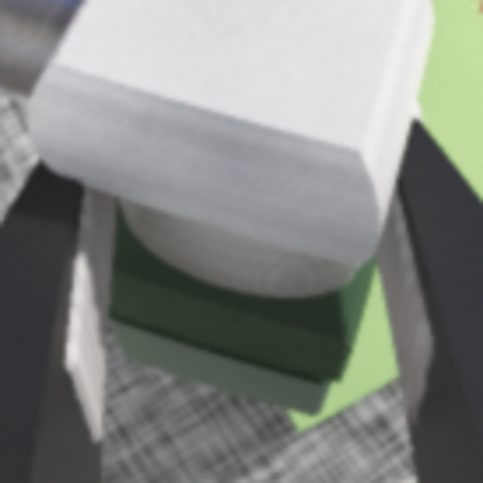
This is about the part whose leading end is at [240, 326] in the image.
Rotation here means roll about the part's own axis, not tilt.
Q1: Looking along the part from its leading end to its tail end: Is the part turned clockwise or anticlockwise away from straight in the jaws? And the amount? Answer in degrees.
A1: Anticlockwise, 21°
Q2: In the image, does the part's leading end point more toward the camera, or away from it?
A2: Away
